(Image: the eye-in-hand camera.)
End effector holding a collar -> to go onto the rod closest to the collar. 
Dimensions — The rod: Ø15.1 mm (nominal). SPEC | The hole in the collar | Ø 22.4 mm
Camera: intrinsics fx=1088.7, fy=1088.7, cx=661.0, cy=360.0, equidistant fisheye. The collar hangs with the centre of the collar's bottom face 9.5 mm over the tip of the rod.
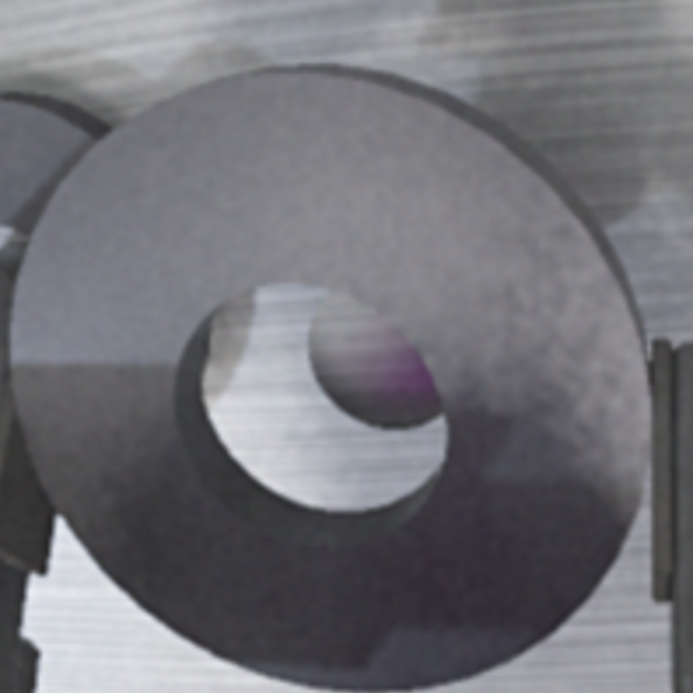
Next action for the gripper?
Shift the collar 3 mm right. Then slide it straight on.
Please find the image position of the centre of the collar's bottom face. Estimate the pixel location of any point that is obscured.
[326, 390]
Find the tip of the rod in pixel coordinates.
[387, 354]
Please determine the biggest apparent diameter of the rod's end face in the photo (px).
167 px
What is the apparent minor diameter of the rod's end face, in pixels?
151 px
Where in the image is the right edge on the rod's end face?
[469, 354]
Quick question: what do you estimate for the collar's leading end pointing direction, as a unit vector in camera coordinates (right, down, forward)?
[0.00, -0.37, 0.93]
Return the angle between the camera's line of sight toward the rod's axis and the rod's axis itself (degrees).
26°
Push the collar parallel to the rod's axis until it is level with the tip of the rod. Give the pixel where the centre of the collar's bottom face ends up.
[355, 348]
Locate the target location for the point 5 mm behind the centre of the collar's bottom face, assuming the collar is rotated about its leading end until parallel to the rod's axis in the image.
[309, 416]
